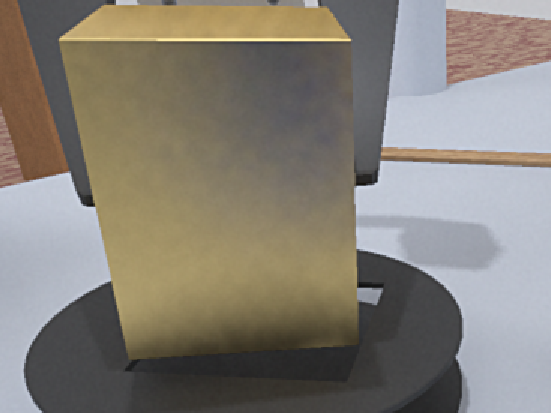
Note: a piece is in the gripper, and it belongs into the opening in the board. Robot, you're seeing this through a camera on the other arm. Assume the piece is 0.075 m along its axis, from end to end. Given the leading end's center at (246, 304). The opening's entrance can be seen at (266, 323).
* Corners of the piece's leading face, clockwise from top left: (152, 269), (337, 261), (358, 346), (129, 360)
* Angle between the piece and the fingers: 61.9 degrees
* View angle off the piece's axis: 64.9 degrees
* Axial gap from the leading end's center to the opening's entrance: 4.2 mm
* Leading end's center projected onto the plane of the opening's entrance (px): (249, 317)

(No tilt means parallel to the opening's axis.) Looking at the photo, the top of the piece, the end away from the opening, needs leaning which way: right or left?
left

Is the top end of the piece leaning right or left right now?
Right

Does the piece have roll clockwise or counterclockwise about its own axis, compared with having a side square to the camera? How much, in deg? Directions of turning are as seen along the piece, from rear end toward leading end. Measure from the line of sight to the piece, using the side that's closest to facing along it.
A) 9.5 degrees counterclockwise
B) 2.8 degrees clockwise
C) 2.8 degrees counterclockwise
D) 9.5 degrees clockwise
B

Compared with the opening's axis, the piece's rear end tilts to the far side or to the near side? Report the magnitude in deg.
0.0 degrees

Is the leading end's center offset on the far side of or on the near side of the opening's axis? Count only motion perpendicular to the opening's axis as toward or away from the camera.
Far side

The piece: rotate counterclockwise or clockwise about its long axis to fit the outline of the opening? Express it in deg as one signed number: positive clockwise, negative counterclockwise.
17.6

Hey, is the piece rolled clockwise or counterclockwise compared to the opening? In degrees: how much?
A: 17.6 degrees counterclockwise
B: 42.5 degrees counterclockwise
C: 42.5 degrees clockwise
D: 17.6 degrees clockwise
A
